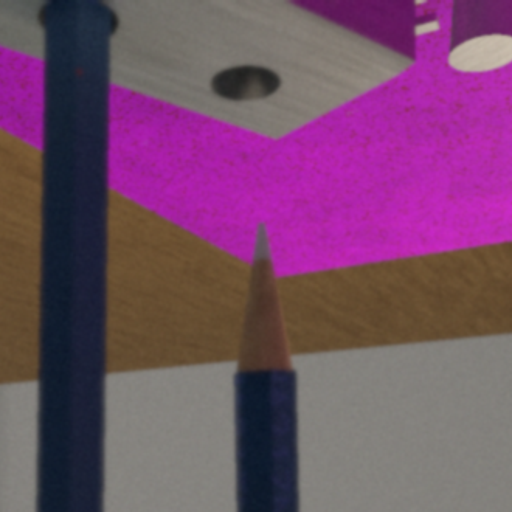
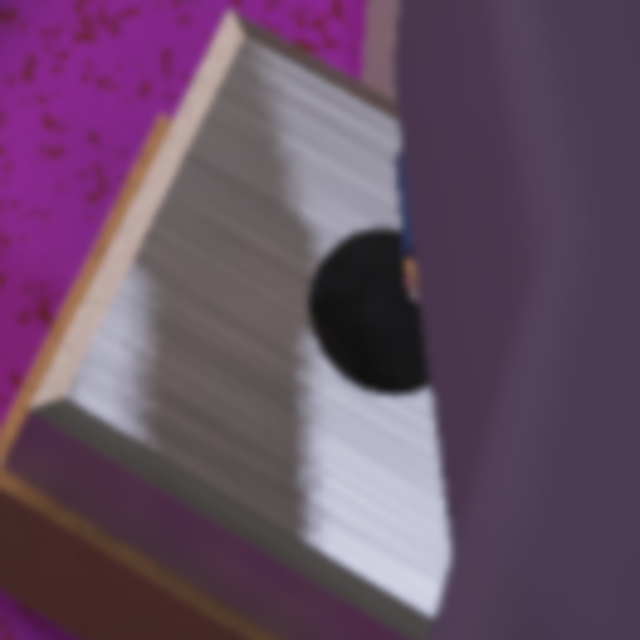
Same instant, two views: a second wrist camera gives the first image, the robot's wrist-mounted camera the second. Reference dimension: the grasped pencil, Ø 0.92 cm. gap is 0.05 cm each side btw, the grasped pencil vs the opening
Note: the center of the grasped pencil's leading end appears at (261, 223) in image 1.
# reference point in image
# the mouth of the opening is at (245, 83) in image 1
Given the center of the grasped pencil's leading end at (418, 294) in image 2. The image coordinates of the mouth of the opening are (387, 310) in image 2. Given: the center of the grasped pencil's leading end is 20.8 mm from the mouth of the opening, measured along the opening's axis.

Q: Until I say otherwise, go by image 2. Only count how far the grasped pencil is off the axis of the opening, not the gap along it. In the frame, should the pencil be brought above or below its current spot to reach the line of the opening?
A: Above
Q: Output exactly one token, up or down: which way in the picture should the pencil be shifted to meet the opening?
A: up
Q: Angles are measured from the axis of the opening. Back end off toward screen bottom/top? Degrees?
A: Toward screen top, 3°
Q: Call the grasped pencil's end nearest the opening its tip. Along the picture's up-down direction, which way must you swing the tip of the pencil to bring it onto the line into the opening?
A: Upward
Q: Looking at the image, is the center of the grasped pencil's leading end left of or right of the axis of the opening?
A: left
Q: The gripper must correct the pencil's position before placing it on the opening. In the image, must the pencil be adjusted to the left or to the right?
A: To the right
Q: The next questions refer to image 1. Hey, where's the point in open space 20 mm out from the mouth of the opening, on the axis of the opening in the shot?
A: (244, 221)
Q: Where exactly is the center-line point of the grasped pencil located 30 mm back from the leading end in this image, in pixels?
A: (265, 438)
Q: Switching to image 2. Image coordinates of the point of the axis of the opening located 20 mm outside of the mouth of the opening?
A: (449, 261)
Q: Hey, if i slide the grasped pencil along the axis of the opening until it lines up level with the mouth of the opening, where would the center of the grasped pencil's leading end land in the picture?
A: (357, 341)
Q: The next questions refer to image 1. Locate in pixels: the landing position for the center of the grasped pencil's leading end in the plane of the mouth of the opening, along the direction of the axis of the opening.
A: (262, 78)
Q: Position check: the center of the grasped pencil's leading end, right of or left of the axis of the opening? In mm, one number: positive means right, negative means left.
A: 2.4
